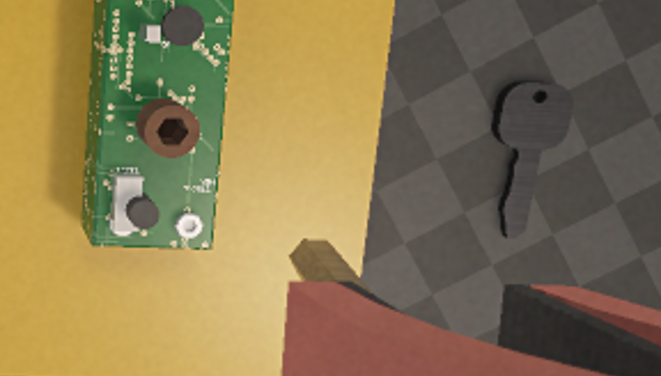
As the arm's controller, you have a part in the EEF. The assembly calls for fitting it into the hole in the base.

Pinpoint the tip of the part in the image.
(311, 256)

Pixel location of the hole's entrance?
(172, 131)

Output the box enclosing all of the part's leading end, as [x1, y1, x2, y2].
[288, 237, 334, 274]

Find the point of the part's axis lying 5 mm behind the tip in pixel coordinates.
(327, 276)

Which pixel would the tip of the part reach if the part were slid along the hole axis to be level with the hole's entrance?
(172, 141)

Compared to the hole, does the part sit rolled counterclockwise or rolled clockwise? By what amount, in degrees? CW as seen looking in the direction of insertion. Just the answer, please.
0°

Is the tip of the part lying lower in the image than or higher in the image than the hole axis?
Lower

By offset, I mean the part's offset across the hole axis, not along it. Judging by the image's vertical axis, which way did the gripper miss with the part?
Down
